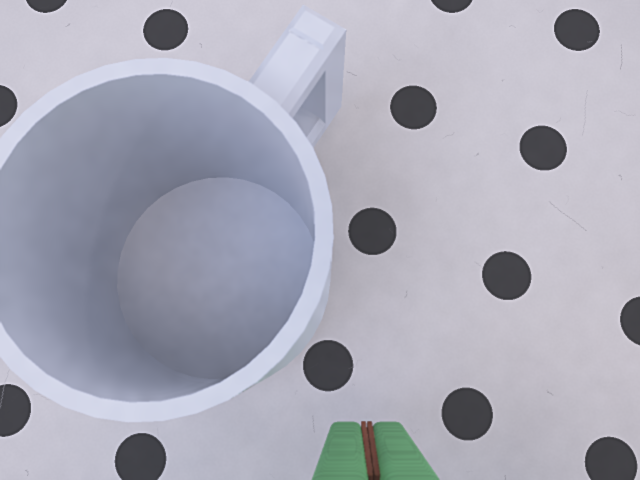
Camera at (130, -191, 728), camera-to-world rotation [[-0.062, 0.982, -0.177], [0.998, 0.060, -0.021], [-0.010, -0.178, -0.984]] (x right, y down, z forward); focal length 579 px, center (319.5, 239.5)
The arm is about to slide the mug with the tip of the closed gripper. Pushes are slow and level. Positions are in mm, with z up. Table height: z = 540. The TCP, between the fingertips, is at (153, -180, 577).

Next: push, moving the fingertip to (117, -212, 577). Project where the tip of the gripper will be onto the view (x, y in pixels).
(249, 290)

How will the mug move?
It slides along with almost no turn.

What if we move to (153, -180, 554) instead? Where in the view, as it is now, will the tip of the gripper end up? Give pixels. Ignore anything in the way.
(360, 428)

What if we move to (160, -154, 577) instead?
(470, 475)

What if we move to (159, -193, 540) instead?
(315, 439)

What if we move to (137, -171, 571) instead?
(401, 377)
